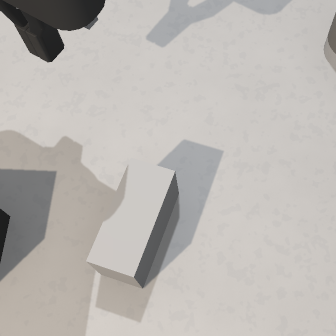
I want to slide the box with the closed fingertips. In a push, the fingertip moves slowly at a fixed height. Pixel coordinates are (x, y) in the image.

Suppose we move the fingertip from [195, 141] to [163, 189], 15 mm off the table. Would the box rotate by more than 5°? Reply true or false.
false
